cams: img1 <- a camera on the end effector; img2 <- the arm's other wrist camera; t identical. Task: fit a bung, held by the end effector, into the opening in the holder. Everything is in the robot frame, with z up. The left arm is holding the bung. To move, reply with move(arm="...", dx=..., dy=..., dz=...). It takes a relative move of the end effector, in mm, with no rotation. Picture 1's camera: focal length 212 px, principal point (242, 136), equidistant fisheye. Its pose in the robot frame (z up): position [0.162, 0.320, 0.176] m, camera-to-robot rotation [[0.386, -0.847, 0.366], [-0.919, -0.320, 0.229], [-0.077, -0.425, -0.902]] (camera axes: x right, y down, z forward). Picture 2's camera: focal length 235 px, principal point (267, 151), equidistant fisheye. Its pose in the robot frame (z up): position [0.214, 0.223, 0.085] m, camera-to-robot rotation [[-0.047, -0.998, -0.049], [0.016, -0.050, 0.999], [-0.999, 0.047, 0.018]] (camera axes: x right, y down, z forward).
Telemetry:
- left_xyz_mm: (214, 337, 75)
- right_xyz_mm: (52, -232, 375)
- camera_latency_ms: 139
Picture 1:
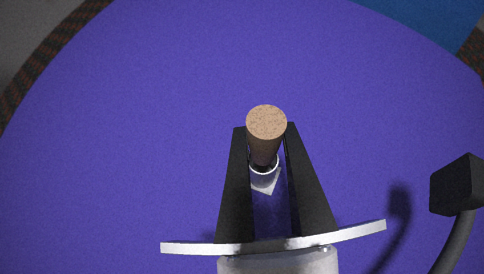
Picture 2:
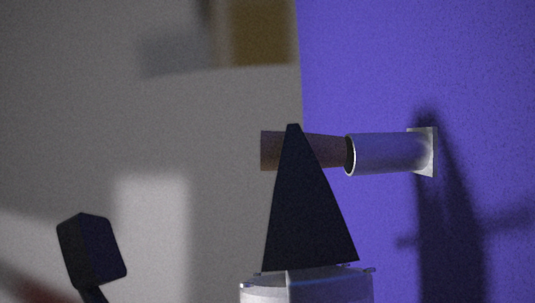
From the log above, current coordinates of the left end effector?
(214, 337, 75)

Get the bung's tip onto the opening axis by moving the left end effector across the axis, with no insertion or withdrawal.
move(arm="left", dx=-2, dy=-1, dz=0)

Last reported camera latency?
139 ms
